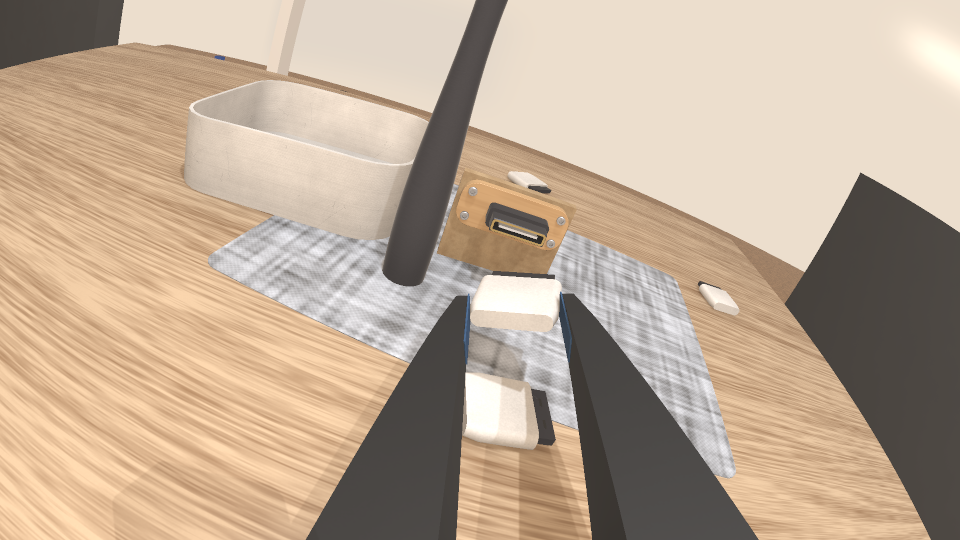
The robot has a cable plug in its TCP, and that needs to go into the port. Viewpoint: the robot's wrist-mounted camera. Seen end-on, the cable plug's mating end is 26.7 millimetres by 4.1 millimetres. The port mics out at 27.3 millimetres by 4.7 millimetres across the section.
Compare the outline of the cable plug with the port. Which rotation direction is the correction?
Clockwise

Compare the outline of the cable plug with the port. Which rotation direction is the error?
Counterclockwise

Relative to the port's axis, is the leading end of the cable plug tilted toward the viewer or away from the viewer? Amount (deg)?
5° away

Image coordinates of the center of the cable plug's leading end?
(523,276)

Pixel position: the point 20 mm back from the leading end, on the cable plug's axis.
(517,299)

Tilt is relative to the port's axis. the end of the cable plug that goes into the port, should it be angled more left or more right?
left

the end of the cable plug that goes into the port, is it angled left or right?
right

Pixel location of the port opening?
(518,232)

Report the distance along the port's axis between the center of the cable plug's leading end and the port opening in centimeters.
4.73 cm

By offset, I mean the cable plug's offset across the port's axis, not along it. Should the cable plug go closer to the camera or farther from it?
Farther

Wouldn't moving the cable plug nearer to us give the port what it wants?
No

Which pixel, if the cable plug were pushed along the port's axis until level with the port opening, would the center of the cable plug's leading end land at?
(518,230)

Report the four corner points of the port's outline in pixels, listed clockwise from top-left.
(495,220), (544,237), (540,244), (492,228)

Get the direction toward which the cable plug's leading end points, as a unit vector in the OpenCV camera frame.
[0.21, -0.42, 0.88]

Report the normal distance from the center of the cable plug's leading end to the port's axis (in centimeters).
0.13
